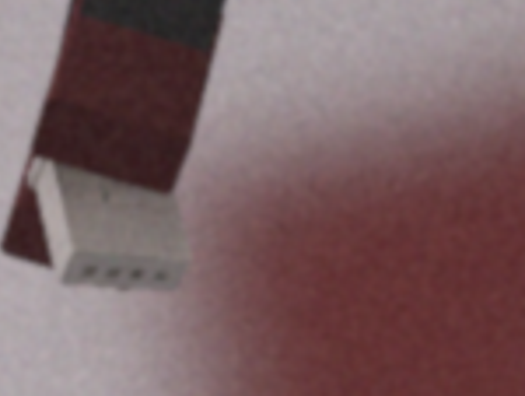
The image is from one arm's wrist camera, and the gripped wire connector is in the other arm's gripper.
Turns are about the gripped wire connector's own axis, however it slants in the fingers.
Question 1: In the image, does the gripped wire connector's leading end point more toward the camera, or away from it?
toward

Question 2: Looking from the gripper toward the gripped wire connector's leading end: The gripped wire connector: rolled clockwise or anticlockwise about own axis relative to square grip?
anticlockwise
